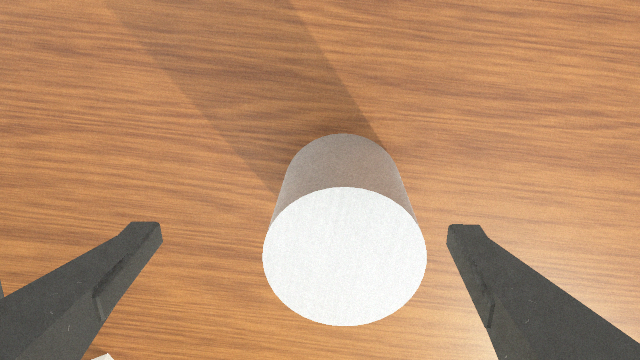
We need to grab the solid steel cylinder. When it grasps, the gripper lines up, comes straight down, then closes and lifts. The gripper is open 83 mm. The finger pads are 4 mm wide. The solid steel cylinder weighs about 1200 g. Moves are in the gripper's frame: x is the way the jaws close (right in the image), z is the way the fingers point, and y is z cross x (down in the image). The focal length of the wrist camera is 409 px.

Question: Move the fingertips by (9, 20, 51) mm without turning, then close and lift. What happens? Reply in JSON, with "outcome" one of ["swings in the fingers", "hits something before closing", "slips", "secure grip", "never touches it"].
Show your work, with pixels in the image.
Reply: Open fingertips: (238, 214) and (434, 215)
Their height above the table: 28 mm
Way in: clear.
The fingers overlap it by 34 mm from their tips.
Width at the pads: 56 mm
Once gripped, the pads press on it head-on.
Weight: about 1200 g
Center of mass: (342, 219), 2 mm horizontally from the middle of where it's gripped
The pads can hold that.
Answer: {"outcome": "secure grip"}

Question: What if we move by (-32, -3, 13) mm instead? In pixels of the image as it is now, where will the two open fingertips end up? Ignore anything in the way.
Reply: (81, 202) and (336, 204)

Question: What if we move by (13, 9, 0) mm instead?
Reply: (208, 258) and (487, 262)

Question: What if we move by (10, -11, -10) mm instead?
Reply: (176, 215) and (500, 218)
